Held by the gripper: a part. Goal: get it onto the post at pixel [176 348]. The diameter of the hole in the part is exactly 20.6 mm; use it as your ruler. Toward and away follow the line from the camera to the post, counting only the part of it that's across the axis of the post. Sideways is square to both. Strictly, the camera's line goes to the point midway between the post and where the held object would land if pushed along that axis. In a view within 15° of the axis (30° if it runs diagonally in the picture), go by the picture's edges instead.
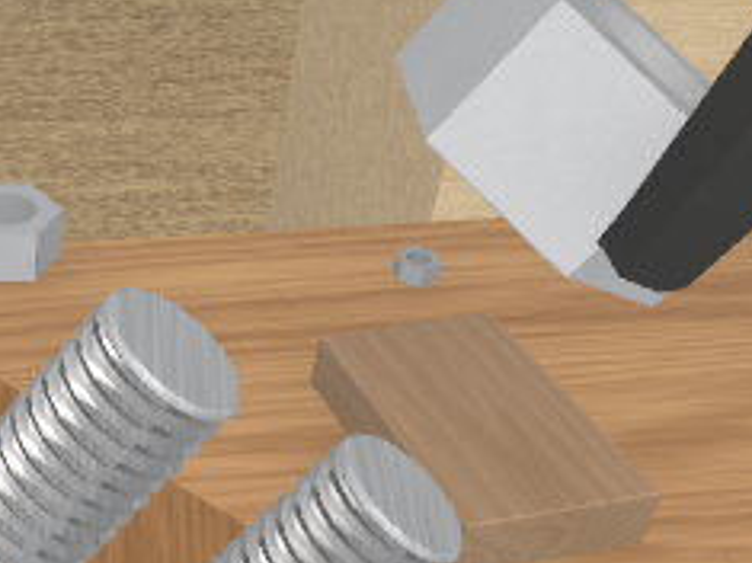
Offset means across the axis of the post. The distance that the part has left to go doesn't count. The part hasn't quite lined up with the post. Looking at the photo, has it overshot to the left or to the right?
It has overshot to the right.

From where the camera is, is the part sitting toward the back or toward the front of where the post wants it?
back

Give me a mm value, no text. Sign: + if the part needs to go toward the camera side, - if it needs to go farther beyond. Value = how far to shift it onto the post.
11.0

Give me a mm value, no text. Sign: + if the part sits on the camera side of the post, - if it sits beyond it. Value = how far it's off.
-11.0
